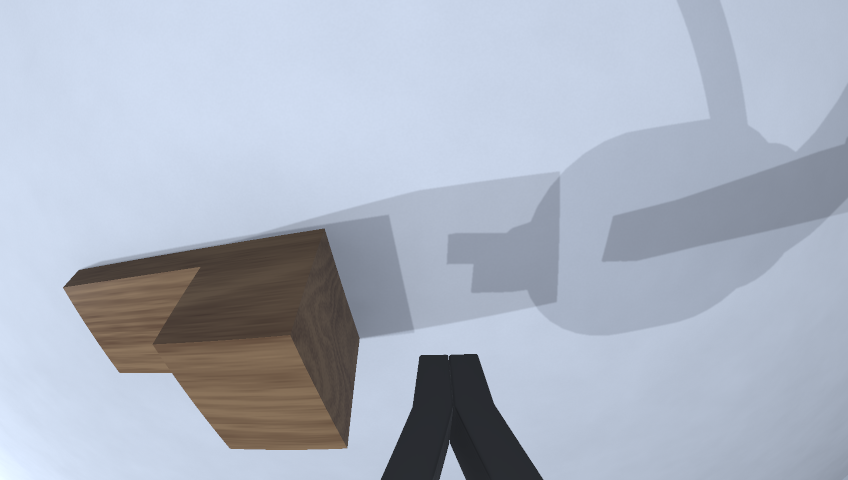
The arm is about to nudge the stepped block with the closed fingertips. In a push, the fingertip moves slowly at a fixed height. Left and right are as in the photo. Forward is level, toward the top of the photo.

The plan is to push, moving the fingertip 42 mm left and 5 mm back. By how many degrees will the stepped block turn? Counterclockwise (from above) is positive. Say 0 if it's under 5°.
0

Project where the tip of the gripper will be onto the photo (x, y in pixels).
[302, 387]

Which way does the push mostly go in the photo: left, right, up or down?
left

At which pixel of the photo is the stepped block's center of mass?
[228, 334]
